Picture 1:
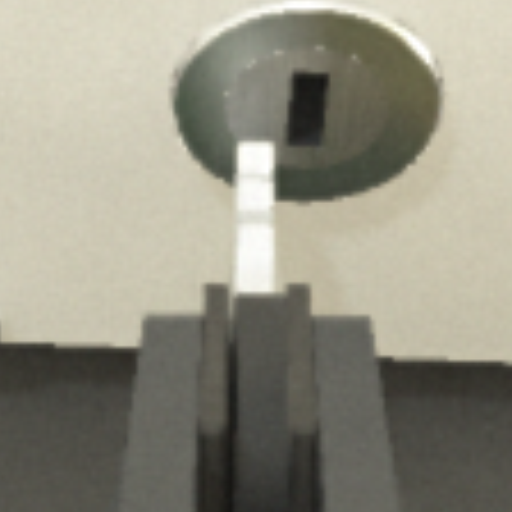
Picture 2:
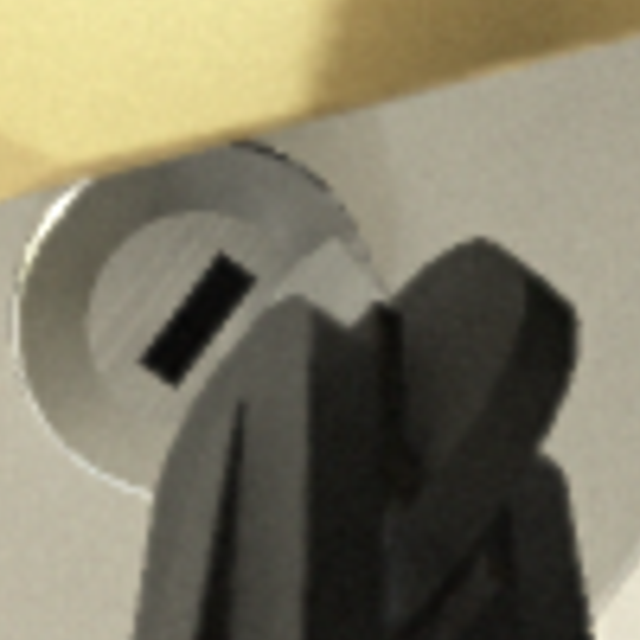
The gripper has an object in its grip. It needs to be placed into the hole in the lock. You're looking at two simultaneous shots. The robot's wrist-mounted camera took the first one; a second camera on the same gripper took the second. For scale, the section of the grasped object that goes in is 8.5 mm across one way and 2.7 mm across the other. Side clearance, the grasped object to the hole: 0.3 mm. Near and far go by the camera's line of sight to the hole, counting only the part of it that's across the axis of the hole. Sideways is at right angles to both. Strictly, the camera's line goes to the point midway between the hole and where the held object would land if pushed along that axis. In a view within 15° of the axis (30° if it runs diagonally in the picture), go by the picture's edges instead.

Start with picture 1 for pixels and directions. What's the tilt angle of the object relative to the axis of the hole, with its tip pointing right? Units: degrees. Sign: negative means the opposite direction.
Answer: 0
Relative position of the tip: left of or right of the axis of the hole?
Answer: Left
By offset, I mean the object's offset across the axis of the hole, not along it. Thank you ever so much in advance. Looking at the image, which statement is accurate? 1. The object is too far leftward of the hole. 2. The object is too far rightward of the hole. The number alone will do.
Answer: 1
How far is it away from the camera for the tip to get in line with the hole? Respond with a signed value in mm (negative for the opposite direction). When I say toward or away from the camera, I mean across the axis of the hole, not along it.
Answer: -5.3
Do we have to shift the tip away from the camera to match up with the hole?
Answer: No
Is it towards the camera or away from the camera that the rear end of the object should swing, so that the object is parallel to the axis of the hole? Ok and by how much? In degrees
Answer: 0 degrees
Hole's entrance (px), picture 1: (306, 109)
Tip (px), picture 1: (253, 154)
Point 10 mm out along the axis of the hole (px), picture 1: (309, 191)
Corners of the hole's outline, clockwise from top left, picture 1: (291, 70), (329, 72), (321, 147), (284, 145)
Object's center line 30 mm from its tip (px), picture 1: (253, 430)
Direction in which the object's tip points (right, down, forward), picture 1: [0.02, -0.62, 0.79]
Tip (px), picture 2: (302, 290)
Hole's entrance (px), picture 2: (197, 320)
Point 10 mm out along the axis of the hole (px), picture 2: (219, 362)
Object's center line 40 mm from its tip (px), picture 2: (440, 486)
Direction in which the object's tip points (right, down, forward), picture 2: [-0.17, -0.07, 0.98]
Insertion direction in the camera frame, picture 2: [-0.17, -0.07, 0.98]
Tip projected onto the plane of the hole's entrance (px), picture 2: (302, 289)
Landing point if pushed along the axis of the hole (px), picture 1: (253, 153)
